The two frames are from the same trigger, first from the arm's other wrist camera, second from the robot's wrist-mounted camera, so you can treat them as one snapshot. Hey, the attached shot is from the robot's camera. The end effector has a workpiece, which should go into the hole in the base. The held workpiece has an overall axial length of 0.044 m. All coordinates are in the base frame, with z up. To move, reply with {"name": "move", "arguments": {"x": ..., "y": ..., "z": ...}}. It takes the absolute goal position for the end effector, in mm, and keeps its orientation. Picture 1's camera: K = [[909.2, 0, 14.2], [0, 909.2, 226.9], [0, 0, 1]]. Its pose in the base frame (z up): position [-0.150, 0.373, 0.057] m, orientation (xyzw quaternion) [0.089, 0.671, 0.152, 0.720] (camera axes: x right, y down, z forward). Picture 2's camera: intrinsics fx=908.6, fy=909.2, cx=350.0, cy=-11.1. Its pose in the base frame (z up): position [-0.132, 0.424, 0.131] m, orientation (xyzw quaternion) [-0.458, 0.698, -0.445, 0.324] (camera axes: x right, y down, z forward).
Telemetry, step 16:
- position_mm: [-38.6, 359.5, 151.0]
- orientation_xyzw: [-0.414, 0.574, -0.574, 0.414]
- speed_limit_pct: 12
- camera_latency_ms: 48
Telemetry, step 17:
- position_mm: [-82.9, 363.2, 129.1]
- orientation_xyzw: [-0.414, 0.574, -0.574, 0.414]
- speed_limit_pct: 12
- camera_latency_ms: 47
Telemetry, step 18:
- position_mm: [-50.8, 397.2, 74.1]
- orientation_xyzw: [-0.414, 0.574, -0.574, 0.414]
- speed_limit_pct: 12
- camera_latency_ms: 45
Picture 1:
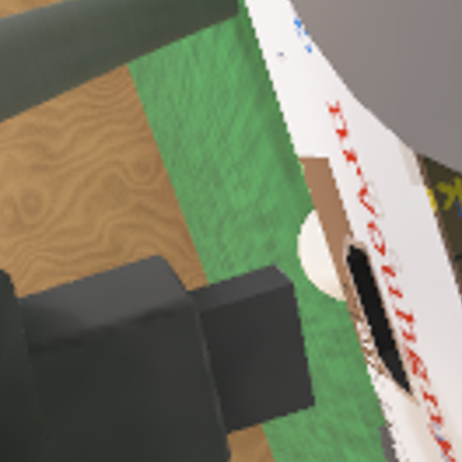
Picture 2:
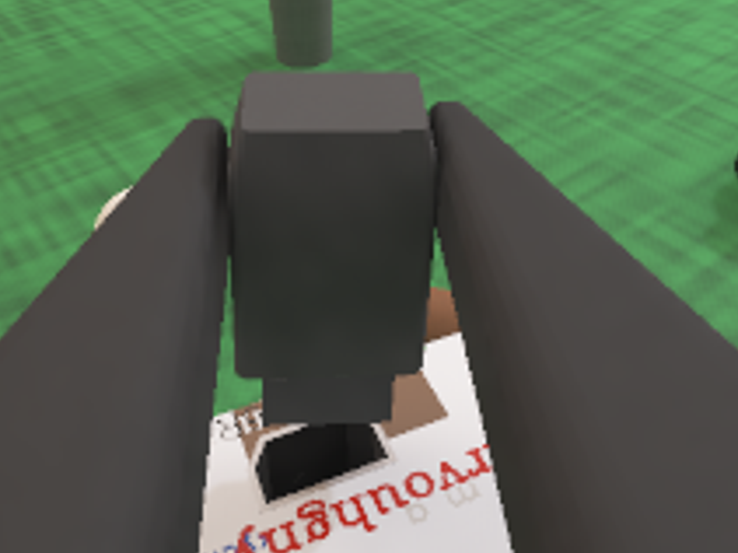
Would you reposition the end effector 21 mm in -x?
{"name": "move", "arguments": {"x": -71.8, "y": 397.2, "z": 74.1}}
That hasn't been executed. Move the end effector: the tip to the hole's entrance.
{"name": "move", "arguments": {"x": -50.6, "y": 398.9, "z": 65.2}}
